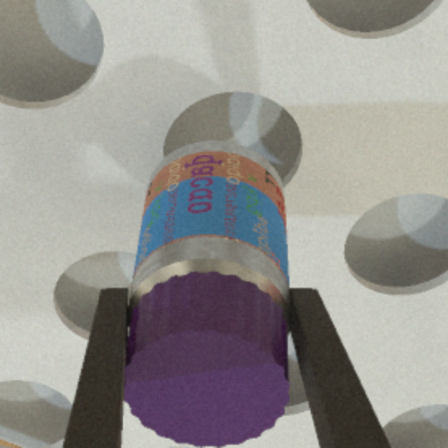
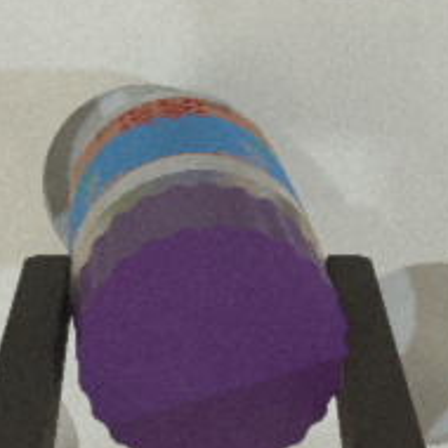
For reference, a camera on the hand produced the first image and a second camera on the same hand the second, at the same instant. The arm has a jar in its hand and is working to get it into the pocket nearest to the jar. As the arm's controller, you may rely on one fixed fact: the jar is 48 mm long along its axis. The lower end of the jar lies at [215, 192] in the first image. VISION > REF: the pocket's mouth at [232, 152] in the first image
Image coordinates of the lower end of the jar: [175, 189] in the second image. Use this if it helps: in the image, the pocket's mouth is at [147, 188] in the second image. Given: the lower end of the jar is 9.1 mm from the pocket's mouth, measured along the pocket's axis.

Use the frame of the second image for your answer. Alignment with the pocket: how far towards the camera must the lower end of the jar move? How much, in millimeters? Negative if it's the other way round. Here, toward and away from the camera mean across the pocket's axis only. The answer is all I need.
-3
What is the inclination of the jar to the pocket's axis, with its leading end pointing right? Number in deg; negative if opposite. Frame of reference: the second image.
-5
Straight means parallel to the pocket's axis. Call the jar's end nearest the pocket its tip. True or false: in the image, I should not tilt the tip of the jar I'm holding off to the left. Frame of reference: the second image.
True
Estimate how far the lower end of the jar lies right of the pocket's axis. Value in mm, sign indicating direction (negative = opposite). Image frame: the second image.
+3
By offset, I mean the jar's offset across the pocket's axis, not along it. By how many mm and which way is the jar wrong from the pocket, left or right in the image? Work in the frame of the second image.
3 mm right
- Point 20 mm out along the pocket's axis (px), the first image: [242, 216]
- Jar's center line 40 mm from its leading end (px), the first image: [207, 351]
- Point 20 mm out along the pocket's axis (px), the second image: [139, 241]
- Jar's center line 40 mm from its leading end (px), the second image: [205, 319]
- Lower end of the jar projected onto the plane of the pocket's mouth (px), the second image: [177, 168]
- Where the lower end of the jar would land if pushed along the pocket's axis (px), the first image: [212, 164]
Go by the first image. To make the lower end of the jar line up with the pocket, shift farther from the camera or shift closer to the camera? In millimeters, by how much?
Closer, 2 mm
